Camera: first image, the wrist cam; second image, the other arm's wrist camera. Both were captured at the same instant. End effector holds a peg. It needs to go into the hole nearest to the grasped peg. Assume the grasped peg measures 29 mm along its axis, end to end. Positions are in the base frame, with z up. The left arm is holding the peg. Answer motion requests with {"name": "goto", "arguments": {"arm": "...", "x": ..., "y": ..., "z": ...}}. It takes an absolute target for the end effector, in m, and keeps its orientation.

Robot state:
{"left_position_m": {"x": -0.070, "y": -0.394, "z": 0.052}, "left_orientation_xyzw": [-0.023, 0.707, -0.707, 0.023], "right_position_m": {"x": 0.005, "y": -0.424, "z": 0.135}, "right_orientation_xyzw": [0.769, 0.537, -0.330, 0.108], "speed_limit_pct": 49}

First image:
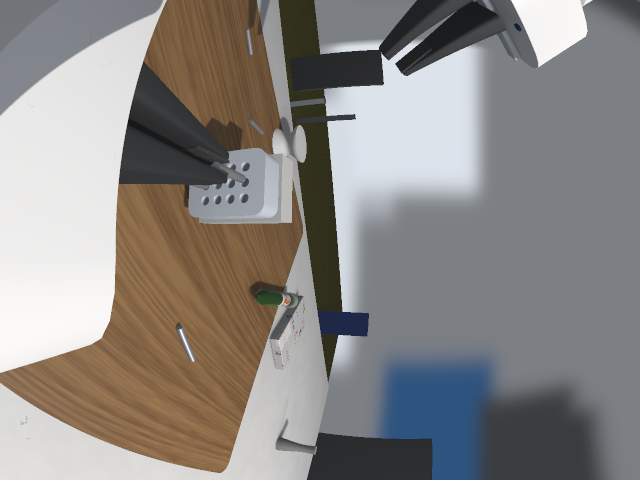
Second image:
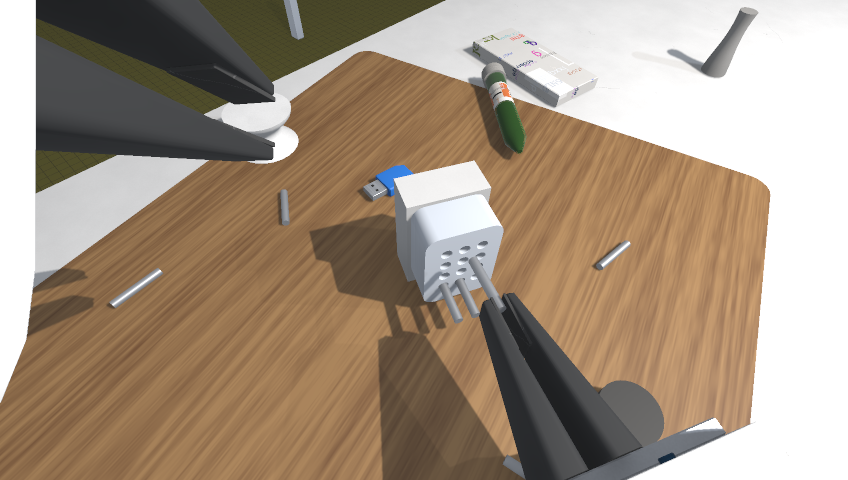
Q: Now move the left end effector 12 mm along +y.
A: {"name": "goto", "arguments": {"arm": "left", "x": -0.070, "y": -0.382, "z": 0.052}}

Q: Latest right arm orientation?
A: [0.769, 0.537, -0.330, 0.108]
